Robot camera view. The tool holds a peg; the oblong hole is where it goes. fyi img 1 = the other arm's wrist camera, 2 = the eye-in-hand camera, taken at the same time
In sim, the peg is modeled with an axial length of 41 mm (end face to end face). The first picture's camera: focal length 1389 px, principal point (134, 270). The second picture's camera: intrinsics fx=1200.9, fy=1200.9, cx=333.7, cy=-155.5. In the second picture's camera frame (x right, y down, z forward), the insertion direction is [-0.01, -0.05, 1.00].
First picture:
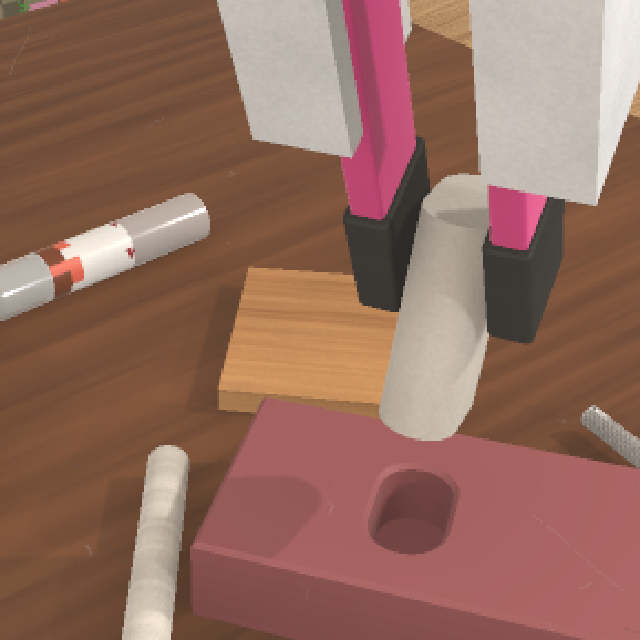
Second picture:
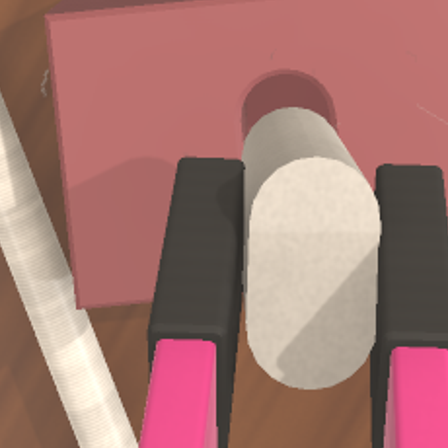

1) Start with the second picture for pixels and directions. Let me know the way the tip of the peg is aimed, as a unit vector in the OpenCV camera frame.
[-0.10, 0.09, 0.99]

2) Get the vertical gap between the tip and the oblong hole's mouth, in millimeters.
23

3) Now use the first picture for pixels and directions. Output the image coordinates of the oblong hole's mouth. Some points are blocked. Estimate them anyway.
(411, 506)

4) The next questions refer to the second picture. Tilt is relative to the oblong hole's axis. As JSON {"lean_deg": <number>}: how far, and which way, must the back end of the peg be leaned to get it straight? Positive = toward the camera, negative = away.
{"lean_deg": -8}

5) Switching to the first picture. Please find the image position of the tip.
(426, 405)

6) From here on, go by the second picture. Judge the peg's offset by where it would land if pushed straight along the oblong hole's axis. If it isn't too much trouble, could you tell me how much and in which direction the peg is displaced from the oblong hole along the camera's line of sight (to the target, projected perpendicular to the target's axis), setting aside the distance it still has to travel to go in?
1 mm toward the camera

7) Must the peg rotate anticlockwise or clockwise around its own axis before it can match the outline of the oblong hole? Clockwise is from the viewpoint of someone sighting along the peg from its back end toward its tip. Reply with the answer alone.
Anticlockwise

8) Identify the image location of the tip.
(290, 194)

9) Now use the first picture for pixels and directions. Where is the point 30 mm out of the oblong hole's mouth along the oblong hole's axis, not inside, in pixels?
(422, 378)

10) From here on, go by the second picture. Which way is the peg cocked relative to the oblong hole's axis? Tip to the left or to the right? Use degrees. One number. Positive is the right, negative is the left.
-4

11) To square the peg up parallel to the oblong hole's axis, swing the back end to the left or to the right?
Left

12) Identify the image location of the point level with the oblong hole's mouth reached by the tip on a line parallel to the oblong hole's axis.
(294, 144)

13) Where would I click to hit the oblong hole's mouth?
(288, 150)

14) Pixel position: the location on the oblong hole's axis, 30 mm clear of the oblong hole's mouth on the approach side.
(282, 218)

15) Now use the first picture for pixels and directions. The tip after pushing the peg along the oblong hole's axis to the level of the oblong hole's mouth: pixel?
(417, 504)

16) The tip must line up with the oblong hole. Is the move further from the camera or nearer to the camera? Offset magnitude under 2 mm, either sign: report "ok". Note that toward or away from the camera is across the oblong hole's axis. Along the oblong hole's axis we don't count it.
ok

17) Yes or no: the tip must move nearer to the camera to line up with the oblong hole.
Yes

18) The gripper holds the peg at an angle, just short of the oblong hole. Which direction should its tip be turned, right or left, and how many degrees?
Right, 6 degrees

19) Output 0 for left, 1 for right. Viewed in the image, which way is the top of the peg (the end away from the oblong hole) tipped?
1

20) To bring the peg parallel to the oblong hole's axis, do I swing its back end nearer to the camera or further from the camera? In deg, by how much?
6° nearer

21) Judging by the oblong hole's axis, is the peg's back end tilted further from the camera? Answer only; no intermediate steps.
Yes
